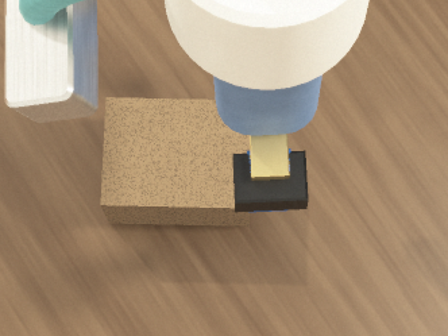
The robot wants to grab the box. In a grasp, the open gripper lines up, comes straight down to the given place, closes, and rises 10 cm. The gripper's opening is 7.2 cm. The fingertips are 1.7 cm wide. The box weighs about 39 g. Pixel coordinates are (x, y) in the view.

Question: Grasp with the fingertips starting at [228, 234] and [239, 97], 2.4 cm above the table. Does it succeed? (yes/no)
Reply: yes
